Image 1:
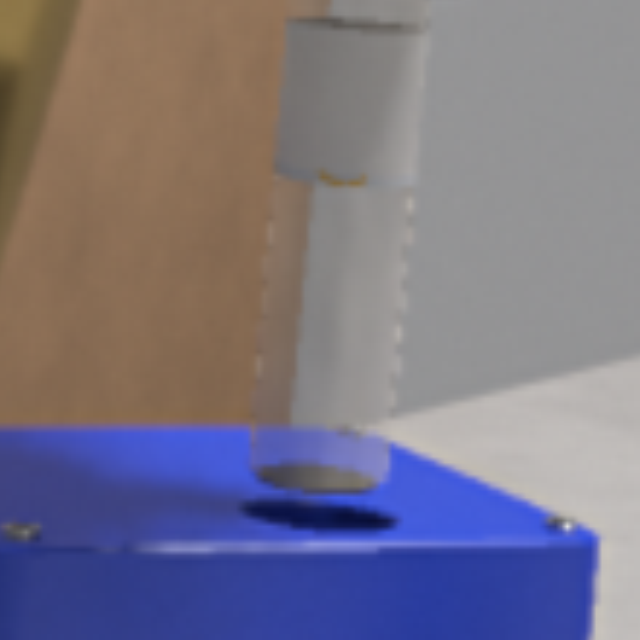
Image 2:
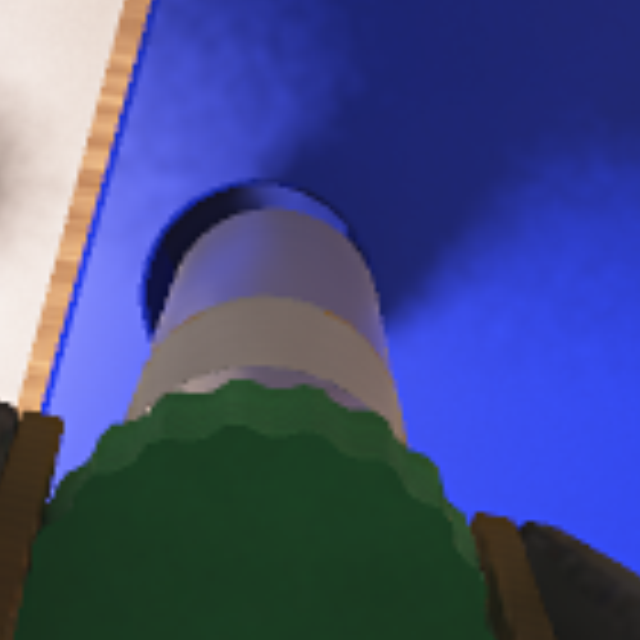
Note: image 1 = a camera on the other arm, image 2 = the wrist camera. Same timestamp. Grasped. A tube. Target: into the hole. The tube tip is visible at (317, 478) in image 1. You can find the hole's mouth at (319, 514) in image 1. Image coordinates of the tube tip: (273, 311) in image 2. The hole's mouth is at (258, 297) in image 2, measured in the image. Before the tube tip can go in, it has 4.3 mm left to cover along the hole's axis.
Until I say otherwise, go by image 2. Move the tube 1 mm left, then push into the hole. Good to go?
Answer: No. Swing the tube's rear end 2° right and 2° down in the image, pivoting on its tip. Then make that move, and push it straight in.
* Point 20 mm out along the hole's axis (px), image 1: (334, 357)
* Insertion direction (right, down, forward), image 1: [-0.09, 1.00, -0.02]
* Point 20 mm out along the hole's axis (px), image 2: (261, 358)
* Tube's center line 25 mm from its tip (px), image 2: (268, 380)
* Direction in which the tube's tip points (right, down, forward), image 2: [0.03, -0.33, 0.94]
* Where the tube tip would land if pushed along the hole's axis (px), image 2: (272, 299)
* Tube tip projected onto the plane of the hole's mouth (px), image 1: (314, 512)
